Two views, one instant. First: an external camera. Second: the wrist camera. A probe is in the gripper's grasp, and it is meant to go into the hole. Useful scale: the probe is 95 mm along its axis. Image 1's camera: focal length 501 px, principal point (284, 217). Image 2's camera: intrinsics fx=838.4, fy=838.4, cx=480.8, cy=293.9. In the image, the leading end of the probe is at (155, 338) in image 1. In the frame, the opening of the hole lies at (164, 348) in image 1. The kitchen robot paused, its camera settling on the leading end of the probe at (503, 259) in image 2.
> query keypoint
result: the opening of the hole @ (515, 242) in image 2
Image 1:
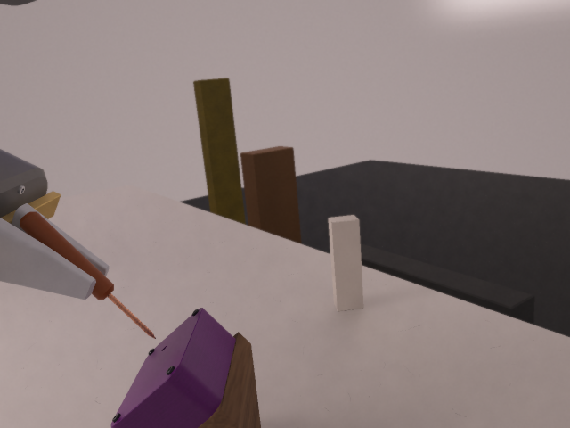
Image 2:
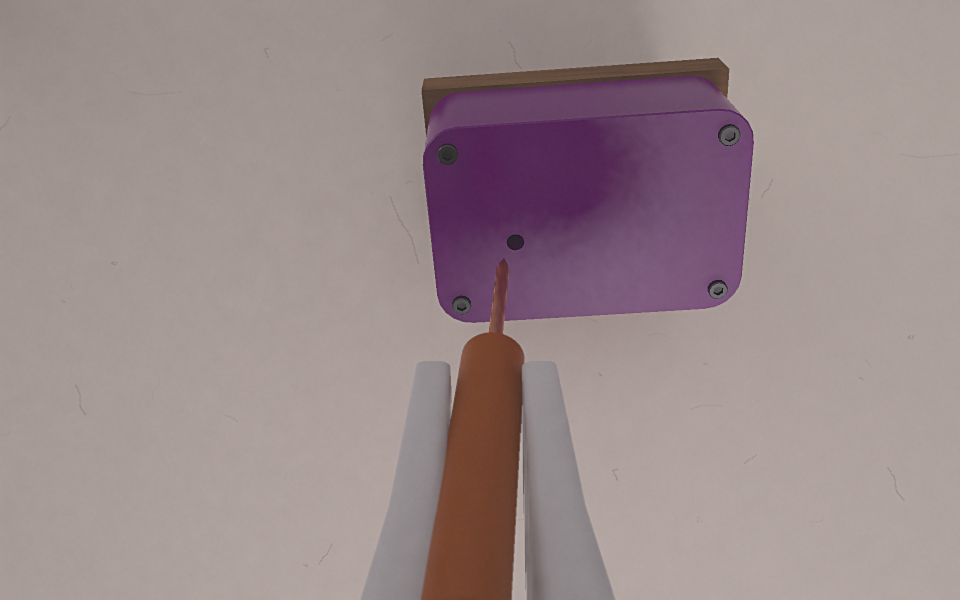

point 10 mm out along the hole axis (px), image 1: (150, 336)
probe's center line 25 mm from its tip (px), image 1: (122, 307)
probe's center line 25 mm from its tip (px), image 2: (496, 322)
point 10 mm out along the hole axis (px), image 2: (517, 262)
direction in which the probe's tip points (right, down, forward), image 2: [0.08, -0.52, 0.85]
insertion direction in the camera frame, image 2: [0.00, -0.49, 0.87]
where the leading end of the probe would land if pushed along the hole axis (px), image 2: (503, 245)
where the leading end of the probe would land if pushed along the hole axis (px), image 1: (164, 346)
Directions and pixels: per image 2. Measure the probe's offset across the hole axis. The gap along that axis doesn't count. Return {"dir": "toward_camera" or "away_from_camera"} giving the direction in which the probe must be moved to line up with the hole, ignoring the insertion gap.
{"dir": "toward_camera"}
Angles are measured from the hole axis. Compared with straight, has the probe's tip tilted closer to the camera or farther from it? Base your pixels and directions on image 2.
Closer to the camera.
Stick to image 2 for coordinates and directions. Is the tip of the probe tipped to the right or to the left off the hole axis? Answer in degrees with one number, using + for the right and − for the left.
4.5
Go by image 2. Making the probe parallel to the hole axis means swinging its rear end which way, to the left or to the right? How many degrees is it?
4.5 deg right
